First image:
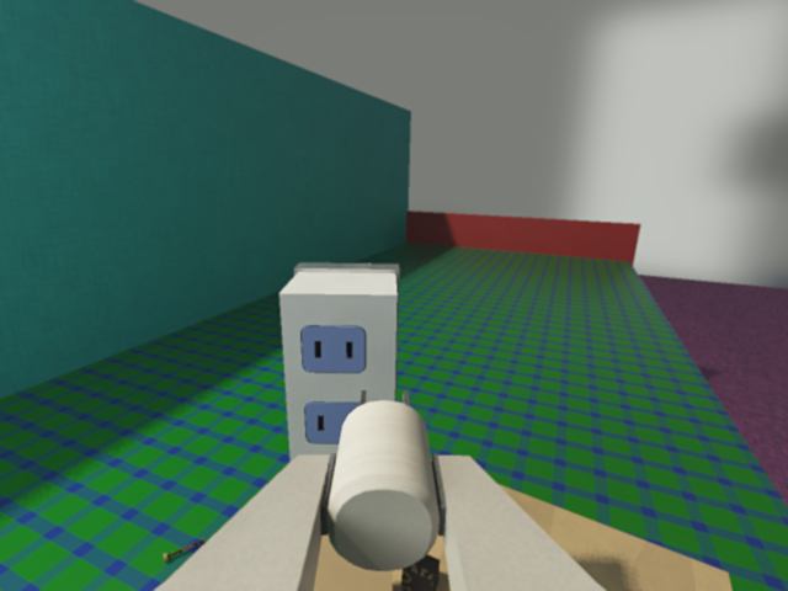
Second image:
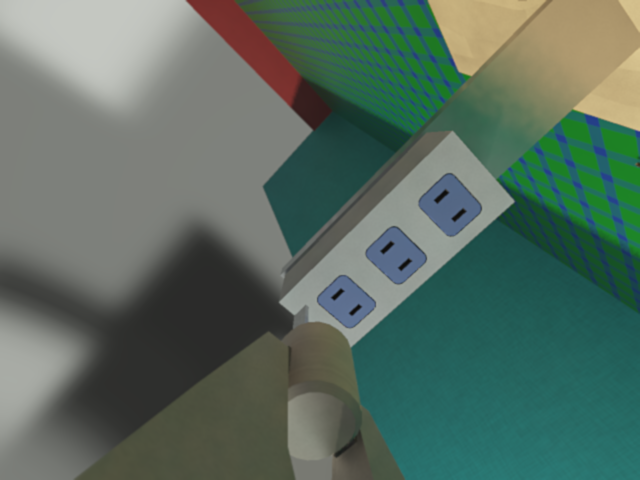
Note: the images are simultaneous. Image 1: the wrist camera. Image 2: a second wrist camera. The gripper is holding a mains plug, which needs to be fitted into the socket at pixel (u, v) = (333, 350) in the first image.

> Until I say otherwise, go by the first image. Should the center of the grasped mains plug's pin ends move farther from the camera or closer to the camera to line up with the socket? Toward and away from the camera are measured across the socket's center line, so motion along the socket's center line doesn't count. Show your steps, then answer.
The first image: tip at (384, 399), socket at (333, 350)
The second image: tip at (313, 321), socket at (346, 302)
Let g be the gap along the axis, d the offset away from the first image's camera, and s the offset to the right in the first image
s ≈ 20.3 mm
In the first image it looks 10.1 mm out along the axis: 0.43 g + 0.89 d - 0.13 s = 10.1
In the second image it looks 4.6 mm out along the axis: 0.47 g - 0.39 d - 0.79 s = 4.6
Solving: g = 39.8 mm, d = -4.9 mm
Final answer: farther
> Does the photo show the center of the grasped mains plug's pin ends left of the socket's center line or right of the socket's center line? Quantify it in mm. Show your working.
Tip at (384, 399), socket at (333, 350)
Gap along the axis ≈ 40.2 mm
Pushed straight in, it lands at (385, 346)
Its miss has a component of 50.4 px right
Scale that way ≈ 2.49 px/mm
Offset = 50.4 / 2.49 = 20.2 mm
Final answer: right, 20.2 mm
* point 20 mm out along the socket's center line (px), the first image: (326, 373)
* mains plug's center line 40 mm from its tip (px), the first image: (383, 497)
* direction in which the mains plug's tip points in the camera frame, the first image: [-0.01, -0.29, 0.96]
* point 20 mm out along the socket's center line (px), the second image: (350, 323)
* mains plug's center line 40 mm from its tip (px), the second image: (313, 400)
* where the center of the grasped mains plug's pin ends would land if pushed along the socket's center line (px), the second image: (314, 278)
